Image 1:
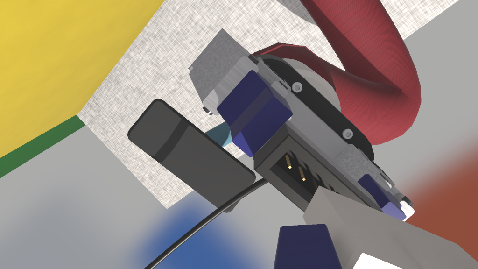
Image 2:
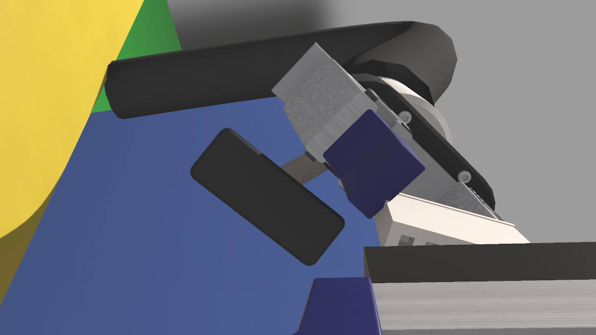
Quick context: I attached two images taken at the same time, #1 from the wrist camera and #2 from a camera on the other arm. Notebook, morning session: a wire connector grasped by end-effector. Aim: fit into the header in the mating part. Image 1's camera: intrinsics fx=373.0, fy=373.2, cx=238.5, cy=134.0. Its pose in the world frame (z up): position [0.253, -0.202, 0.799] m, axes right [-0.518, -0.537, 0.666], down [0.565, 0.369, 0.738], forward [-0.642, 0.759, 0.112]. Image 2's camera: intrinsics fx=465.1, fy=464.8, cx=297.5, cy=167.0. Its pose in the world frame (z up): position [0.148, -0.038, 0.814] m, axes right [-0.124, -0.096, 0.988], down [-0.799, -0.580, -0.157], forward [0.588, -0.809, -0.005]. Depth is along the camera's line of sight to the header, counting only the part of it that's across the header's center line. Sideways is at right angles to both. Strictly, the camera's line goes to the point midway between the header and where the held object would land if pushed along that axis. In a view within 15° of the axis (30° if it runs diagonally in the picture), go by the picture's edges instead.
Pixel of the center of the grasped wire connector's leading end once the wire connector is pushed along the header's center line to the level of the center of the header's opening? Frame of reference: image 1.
[354, 187]
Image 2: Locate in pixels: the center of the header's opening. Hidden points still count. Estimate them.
[491, 281]
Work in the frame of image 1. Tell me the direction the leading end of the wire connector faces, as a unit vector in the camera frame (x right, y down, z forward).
[-0.05, -0.25, 0.97]
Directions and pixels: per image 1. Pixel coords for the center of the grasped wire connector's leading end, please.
[380, 229]
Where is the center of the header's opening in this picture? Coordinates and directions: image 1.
[325, 199]
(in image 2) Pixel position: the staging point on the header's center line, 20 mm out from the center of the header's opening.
[459, 233]
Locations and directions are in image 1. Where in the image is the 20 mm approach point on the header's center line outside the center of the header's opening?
[340, 234]
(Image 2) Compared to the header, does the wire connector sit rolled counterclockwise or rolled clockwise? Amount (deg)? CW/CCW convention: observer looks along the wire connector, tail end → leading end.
Counterclockwise, 17°
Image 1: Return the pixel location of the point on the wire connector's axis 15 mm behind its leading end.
[411, 266]
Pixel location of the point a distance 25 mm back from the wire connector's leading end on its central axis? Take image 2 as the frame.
[444, 223]
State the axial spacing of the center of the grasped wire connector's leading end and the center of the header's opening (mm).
24 mm
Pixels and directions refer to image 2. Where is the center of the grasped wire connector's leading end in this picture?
[467, 259]
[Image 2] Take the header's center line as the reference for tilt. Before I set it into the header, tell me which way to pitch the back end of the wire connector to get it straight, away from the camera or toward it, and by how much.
Toward the camera by 5°
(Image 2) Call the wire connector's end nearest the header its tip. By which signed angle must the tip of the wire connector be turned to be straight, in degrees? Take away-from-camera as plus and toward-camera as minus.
+5°
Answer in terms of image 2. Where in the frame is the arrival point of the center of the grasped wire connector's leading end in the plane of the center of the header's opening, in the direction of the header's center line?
[507, 322]
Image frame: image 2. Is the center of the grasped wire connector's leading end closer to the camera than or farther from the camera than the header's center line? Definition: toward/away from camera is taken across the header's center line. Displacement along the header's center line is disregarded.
Farther
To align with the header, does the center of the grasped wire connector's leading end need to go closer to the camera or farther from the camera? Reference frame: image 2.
Closer
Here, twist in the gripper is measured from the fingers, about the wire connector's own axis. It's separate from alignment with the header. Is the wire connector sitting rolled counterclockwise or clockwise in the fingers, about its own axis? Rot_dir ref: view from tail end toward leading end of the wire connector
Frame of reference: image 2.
Clockwise
